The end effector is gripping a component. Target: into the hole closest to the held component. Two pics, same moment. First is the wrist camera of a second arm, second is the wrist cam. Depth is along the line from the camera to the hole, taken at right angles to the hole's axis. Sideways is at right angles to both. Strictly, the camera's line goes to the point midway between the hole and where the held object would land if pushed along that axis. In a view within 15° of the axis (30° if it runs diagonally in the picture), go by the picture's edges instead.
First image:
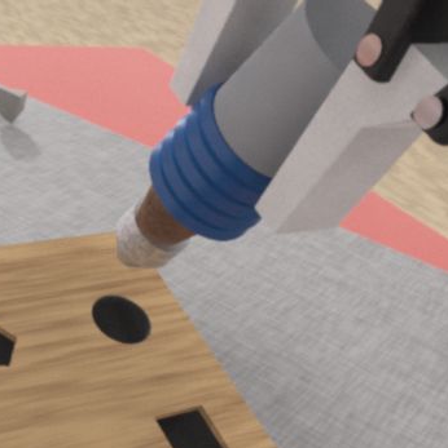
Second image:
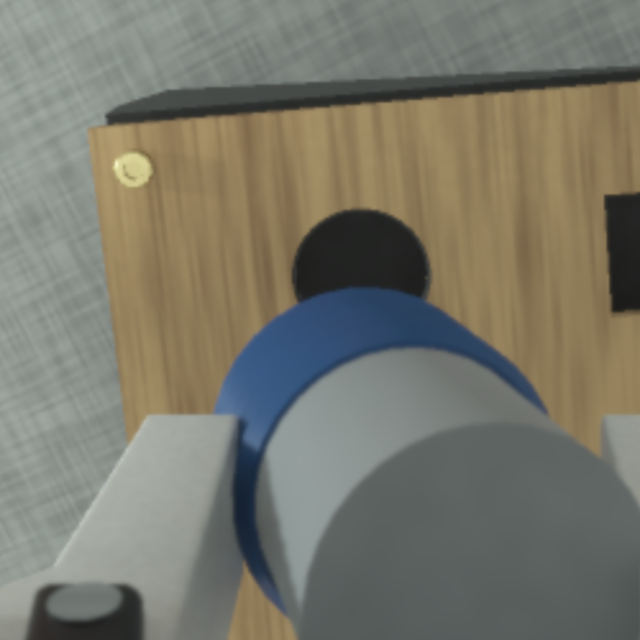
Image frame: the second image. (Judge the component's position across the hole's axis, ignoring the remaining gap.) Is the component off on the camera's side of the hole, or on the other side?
the other side
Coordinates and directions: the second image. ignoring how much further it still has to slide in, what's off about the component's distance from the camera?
it's too far
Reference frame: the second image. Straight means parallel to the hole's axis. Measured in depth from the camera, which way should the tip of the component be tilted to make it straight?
Toward the camera
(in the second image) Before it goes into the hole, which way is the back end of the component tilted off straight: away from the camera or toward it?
The back end is tilted 7° toward the camera.
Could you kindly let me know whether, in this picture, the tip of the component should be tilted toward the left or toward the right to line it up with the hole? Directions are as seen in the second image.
The tip should be tilted toward the right.
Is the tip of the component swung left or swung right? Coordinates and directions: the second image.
It's swung left.
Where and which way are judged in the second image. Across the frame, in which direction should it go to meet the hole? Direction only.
right
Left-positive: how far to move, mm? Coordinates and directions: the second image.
-4.0 mm
